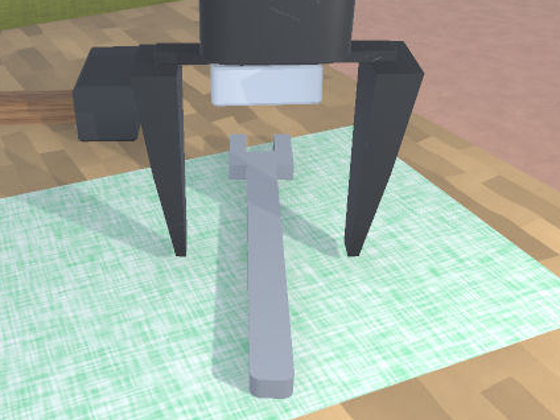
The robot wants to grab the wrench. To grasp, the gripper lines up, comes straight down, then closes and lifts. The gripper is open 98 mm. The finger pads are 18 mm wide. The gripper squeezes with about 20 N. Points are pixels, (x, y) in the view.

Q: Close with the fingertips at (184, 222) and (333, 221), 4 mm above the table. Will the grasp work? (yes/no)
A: yes
